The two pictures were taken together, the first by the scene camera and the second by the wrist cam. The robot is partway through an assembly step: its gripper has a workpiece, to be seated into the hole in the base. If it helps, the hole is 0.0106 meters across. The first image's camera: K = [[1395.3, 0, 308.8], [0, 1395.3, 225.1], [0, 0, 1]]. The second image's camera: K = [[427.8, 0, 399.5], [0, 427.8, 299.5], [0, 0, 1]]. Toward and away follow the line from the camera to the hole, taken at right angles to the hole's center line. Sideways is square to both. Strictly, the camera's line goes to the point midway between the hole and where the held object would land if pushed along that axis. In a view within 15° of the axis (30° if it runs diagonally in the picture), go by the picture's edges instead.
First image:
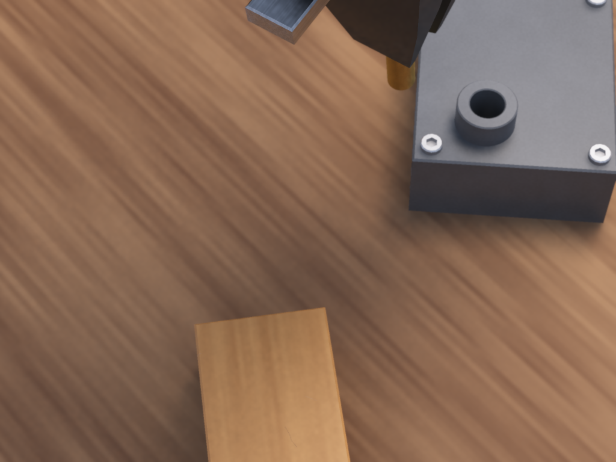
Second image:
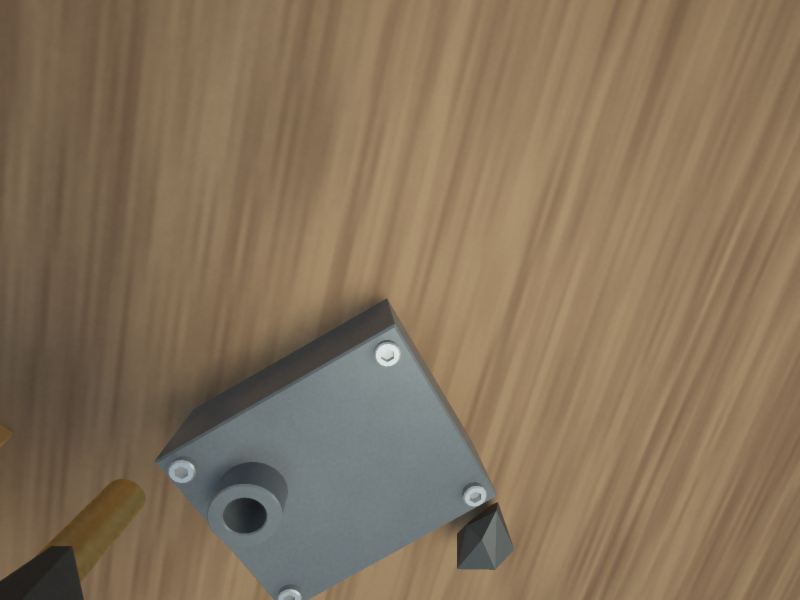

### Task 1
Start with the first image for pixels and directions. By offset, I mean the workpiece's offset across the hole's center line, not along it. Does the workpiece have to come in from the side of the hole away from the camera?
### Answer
No

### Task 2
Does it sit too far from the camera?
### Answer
No.

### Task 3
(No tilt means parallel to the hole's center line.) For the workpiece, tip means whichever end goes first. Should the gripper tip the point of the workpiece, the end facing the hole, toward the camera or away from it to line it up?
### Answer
Toward the camera

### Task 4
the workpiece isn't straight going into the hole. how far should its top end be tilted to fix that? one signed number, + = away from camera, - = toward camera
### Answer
+5°
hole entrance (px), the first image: [487, 103]
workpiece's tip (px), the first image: [401, 78]
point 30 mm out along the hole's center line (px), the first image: [496, 39]
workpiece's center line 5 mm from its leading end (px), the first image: [400, 69]
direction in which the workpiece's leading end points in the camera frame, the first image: [0.09, 0.45, 0.89]
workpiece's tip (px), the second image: [125, 496]
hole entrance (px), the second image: [244, 516]
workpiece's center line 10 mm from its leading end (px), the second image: [89, 535]
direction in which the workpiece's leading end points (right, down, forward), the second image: [0.00, -0.23, 0.97]
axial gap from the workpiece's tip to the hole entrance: 16.3 mm
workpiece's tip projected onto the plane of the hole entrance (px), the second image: [161, 449]
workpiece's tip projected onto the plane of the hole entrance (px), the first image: [399, 112]
